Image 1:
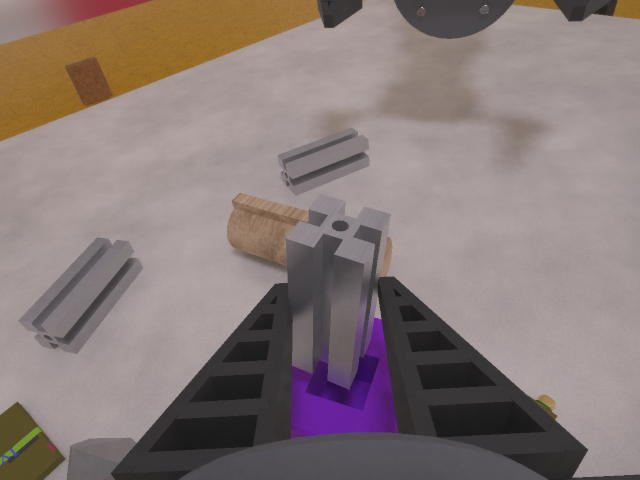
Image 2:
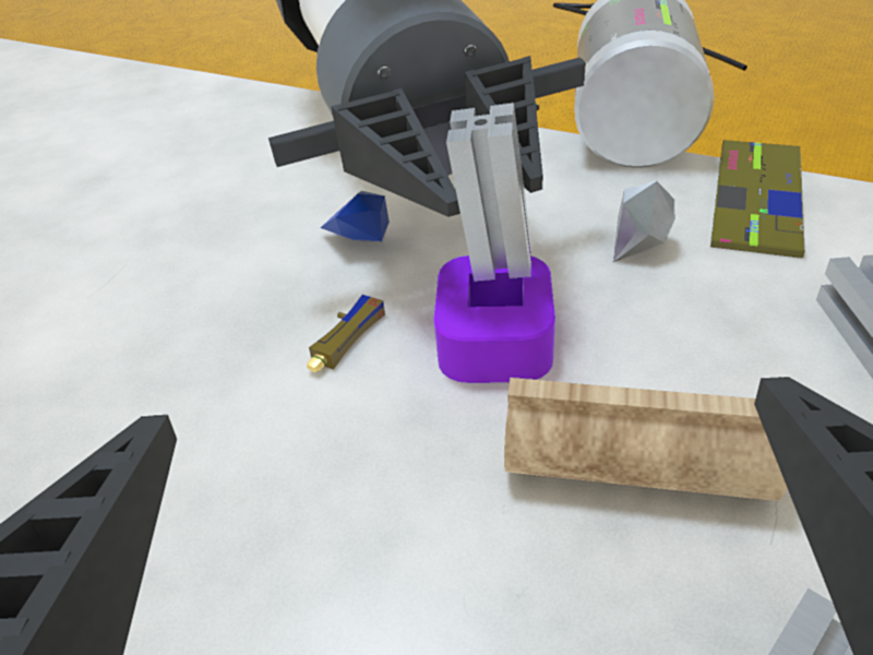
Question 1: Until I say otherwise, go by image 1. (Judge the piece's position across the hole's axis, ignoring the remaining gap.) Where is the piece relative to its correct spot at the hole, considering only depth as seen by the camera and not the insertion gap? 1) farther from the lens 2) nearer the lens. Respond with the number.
1
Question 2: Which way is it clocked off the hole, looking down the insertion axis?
Clockwise
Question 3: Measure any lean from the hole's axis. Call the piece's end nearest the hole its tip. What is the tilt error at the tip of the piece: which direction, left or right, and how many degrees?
Left, 7°
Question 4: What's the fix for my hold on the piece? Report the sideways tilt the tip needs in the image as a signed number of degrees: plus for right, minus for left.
7°
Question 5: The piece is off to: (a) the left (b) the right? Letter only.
a
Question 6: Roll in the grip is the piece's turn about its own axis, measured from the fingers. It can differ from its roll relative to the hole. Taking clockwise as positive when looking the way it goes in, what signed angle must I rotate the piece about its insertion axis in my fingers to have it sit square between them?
-26°
